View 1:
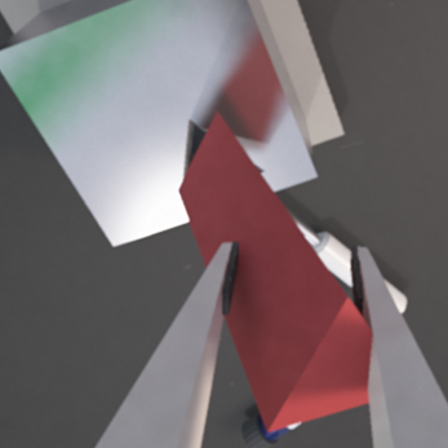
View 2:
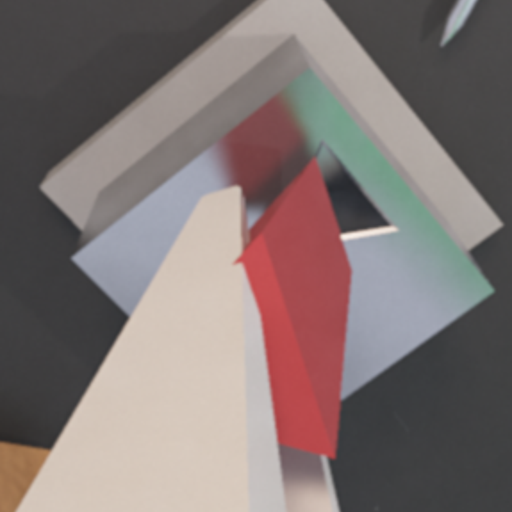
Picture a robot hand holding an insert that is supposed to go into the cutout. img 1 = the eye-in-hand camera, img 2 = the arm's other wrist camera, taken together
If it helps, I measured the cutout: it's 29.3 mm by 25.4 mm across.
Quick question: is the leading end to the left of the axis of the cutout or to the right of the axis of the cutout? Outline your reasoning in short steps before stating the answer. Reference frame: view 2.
Leading end at (300, 223), cutout at (332, 207)
Gap along the axis ≈ 11.9 mm
Pushed straight in, it lands at (296, 204)
Its miss has a component of 33.7 px to the left
Scale that way ≈ 3.94 px/mm
Offset = 33.7 / 3.94 = 8.6 mm
So: Left
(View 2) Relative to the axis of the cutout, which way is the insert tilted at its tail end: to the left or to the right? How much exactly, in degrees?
6° left
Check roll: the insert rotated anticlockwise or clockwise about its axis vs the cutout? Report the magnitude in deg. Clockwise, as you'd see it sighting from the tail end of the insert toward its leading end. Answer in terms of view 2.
21° clockwise
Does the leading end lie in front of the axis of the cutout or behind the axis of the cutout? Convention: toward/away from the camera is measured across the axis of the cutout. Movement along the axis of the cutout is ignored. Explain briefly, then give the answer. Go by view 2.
View 2: leading end at (300, 223), cutout at (332, 207)
View 1: leading end at (220, 160), cutout at (211, 164)
Let g be the gap along the axis, d the offset away from view 2's camera, and s the offset to the right in view 2
s ≈ -8.5 mm
In view 2 it looks 1.3 mm out along the axis: 0.4 g + 0.92 d + 0.05 s = 1.3
In view 1 it looks -1.7 mm out along the axis: 0.5 g + 0.08 d + 0.86 s = -1.7
Solving: g = 11.7 mm, d = -3.2 mm
So: In front
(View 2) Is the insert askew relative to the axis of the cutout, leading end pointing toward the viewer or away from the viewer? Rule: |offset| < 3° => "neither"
Away
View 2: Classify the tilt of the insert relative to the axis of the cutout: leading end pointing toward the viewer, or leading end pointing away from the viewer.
Away
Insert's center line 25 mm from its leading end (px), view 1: (240, 194)
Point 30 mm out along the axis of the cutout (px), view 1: (205, 215)
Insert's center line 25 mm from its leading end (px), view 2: (290, 244)
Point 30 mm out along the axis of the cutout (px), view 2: (349, 259)
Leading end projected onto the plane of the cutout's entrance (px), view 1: (221, 142)
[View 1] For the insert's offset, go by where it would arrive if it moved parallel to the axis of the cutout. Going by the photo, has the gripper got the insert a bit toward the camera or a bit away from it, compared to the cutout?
A bit toward the camera, 8.8 mm.
